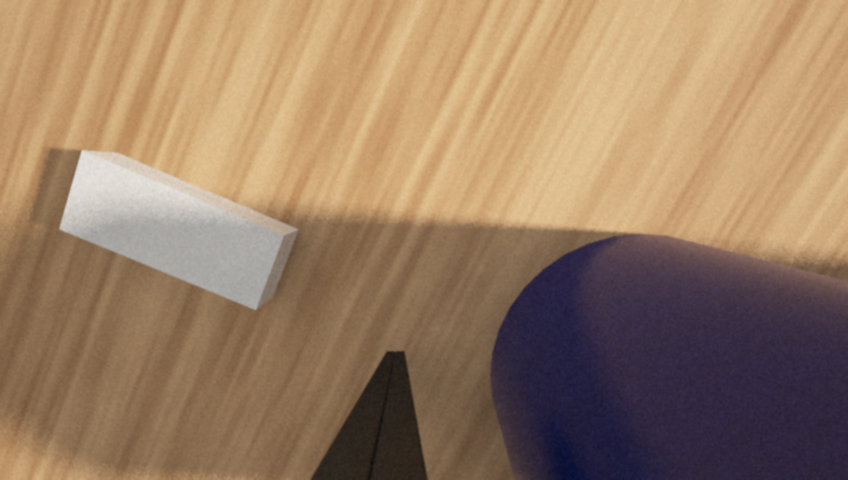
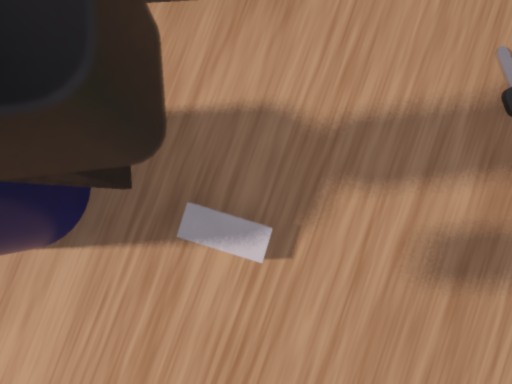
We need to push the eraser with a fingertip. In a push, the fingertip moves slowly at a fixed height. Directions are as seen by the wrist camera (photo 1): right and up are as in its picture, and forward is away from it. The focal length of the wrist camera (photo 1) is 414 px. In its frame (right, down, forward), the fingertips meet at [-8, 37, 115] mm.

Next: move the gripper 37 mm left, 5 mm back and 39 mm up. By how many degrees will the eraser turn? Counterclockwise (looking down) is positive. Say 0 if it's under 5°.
17
